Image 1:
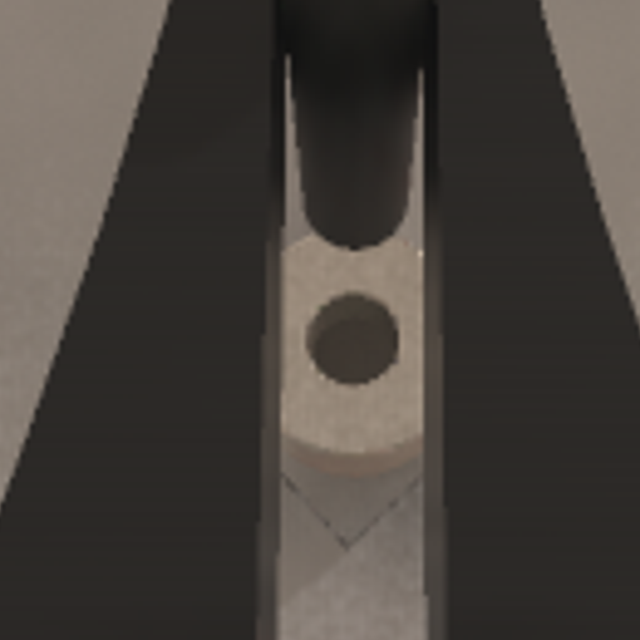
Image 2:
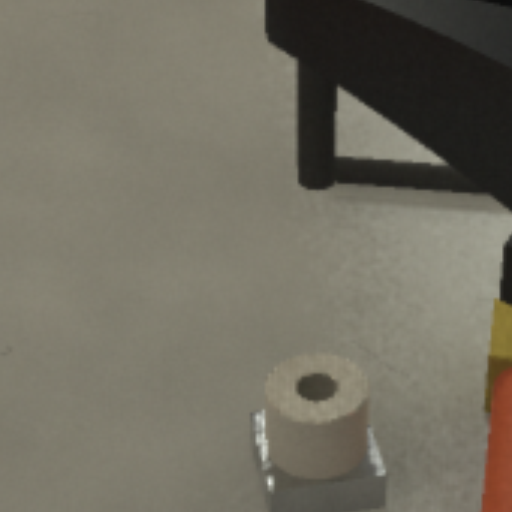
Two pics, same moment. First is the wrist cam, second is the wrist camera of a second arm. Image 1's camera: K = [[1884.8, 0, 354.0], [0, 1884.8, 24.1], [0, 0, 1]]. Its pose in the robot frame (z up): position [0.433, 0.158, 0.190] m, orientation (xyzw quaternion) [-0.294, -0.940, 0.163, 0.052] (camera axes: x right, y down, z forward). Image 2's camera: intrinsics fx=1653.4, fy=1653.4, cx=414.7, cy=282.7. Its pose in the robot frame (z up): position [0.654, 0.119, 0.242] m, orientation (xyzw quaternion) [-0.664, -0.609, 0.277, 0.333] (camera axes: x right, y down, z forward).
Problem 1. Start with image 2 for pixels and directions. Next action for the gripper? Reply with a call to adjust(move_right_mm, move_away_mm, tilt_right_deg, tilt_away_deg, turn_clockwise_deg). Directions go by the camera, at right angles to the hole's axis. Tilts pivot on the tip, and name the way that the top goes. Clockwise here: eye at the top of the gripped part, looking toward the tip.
adjust(0.1, -0.2, 0, 0, 0)
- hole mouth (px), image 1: [353, 339]
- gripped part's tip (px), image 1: [355, 198]
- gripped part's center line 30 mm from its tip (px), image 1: [355, 43]
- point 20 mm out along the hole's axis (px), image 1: [353, 293]
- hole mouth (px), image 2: [317, 386]
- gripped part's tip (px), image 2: [316, 179]
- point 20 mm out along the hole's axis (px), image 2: [317, 307]
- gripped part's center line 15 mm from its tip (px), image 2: [316, 107]
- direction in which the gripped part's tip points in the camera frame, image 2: [-0.04, 0.78, 0.63]
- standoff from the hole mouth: 4.9 cm
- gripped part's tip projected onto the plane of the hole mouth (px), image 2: [316, 385]
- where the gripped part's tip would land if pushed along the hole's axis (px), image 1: [354, 336]
